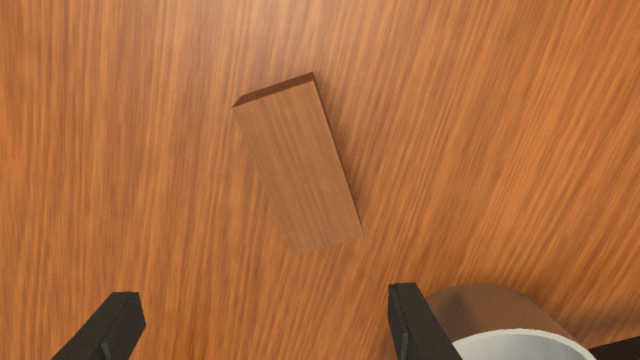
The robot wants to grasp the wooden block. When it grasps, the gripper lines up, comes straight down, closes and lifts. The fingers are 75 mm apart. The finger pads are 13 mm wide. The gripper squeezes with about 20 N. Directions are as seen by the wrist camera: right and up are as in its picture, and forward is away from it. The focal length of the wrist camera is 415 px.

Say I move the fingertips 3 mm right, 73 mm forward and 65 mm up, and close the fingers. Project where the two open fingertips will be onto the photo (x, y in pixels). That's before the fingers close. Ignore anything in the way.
(213, 127) and (369, 122)

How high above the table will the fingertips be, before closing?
17 mm

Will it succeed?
Yes

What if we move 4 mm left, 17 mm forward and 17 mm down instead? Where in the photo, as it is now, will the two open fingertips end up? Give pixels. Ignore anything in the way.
(152, 342) and (368, 335)

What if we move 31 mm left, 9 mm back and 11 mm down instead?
(21, 357) and (285, 348)
